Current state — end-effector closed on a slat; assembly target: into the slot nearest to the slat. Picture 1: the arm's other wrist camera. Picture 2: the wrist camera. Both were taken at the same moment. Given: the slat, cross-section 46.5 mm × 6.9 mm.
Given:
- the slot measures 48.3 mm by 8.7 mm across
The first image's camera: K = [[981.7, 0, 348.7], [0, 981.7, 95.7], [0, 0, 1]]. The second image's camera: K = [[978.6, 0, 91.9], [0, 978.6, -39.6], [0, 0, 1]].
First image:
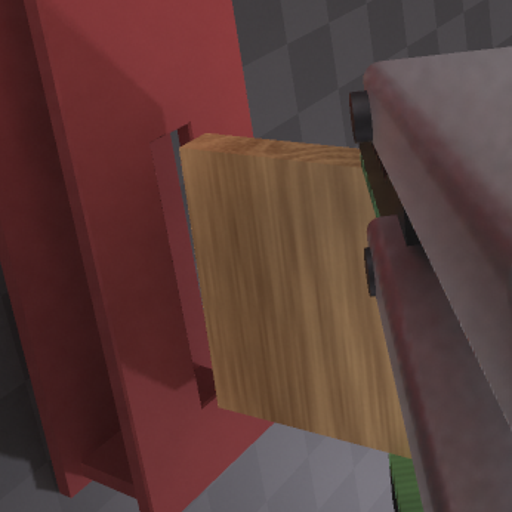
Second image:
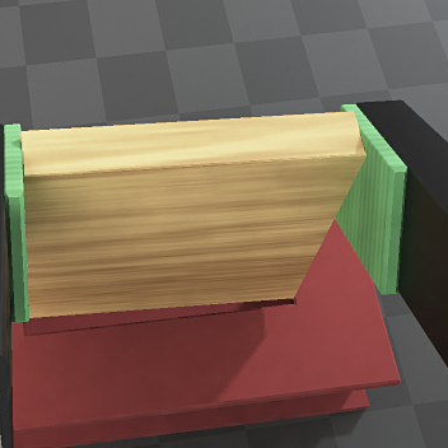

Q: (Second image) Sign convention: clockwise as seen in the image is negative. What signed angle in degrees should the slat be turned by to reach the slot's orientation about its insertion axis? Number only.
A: 2.0

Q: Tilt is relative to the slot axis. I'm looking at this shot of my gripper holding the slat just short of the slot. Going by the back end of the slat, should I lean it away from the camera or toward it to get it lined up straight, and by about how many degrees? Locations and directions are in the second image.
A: Toward the camera, 4.5°

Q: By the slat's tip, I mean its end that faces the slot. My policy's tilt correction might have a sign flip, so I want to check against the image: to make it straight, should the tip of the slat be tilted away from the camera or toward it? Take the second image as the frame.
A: The tip should be tilted away from the camera.

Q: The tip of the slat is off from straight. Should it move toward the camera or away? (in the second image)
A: away
